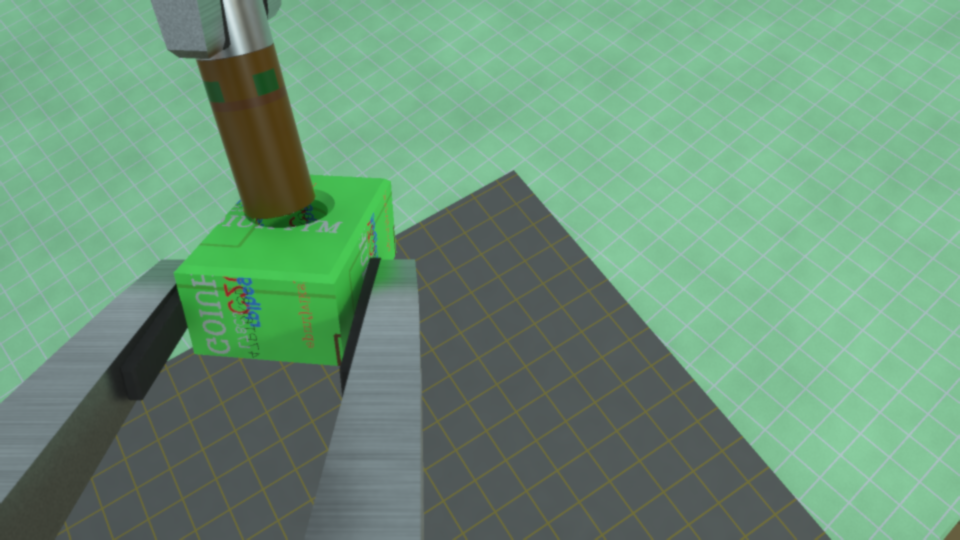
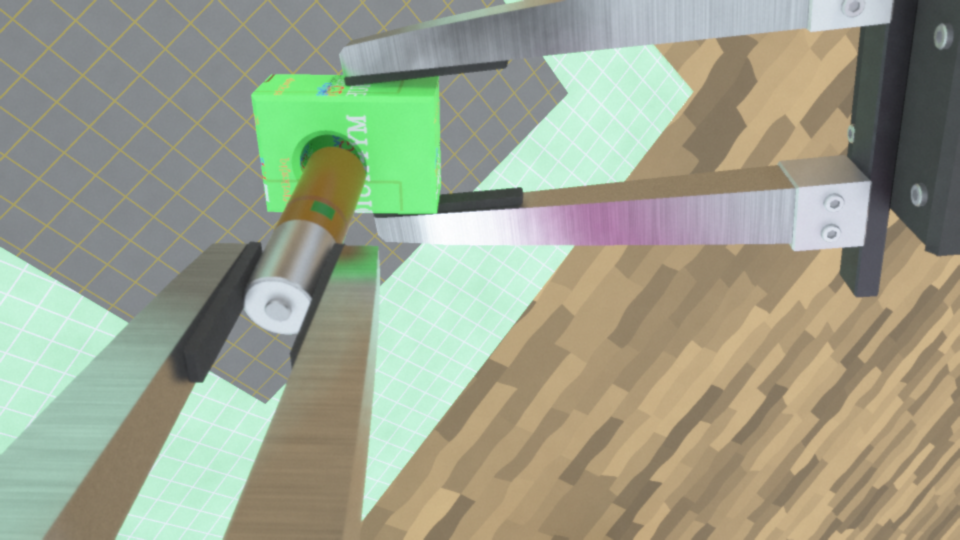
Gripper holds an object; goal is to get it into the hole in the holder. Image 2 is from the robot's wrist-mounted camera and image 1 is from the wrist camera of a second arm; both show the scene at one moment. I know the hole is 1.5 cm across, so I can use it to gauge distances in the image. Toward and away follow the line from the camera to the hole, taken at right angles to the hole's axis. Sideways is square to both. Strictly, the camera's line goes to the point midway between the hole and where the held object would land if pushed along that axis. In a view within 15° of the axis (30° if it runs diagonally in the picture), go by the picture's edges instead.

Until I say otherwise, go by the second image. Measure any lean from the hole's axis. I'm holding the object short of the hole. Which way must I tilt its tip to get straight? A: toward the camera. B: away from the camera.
B

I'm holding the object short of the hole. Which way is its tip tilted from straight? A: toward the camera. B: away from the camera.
A

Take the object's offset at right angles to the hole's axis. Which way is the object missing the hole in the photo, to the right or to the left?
It's missing it to the right.
